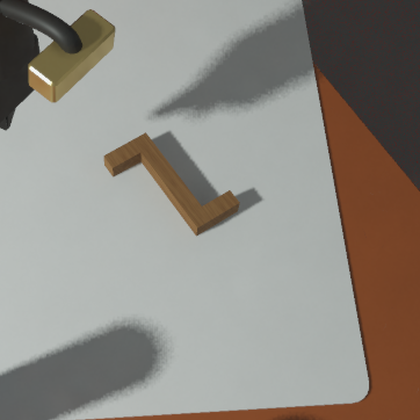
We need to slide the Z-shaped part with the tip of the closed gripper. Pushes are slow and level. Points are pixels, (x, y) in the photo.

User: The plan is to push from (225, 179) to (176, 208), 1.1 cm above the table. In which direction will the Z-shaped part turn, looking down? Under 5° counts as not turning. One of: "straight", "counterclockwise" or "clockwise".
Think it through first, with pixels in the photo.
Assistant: In the photo, it goes mostly left.
The center of mass is at (170, 183).
The push's line passes below the center of mass.
Pushing left, below the center of mass, turns it clockwise.
Answer: clockwise
